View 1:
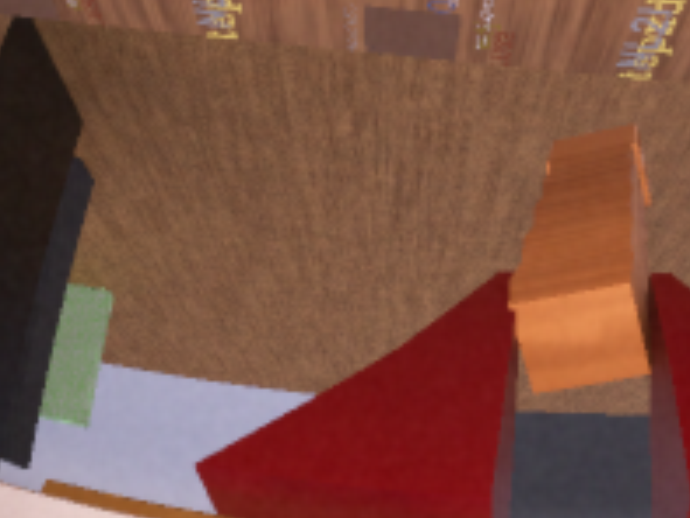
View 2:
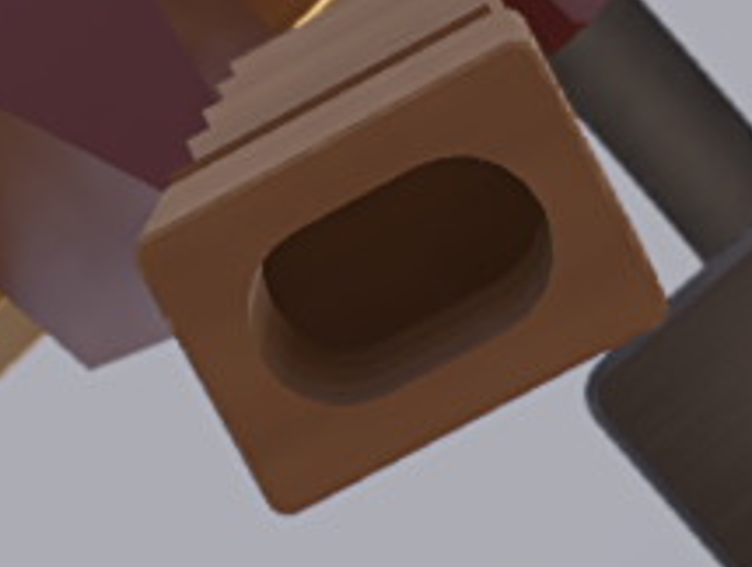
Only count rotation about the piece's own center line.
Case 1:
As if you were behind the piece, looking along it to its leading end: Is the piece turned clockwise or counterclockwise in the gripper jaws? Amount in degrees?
counterclockwise, 15°

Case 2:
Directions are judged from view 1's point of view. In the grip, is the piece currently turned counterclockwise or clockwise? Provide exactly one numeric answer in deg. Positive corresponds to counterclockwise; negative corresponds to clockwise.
15

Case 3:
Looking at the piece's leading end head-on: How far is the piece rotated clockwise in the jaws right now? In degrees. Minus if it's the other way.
15

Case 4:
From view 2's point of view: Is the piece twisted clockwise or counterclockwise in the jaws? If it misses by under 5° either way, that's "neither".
clockwise
